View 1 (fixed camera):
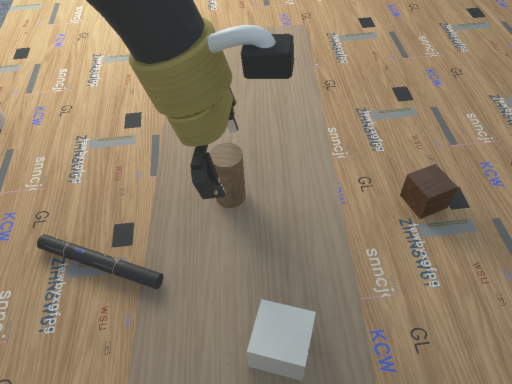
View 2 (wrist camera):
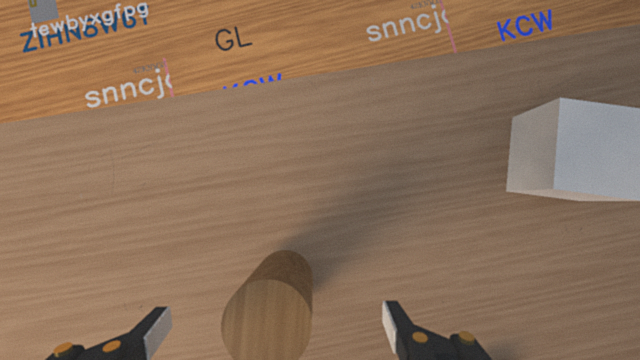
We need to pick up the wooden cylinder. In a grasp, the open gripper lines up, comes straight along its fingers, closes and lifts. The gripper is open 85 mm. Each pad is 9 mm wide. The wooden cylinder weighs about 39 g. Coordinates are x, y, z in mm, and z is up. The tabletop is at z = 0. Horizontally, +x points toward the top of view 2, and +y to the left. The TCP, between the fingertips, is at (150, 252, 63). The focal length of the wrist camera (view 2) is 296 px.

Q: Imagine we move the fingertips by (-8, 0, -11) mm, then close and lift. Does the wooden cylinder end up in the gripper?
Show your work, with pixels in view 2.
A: Open fingertips: (183, 325) and (377, 319)
Their height above the table: 53 mm
Way in: clear.
The fingers overlap it by 18 mm from their tips.
Width at the pads: 34 mm
Once gripped, the pads press on it about 5° from head-on.
Weight: about 39 g
Center of mass: (277, 296)
The pads can hold that.
Answer: Yes.
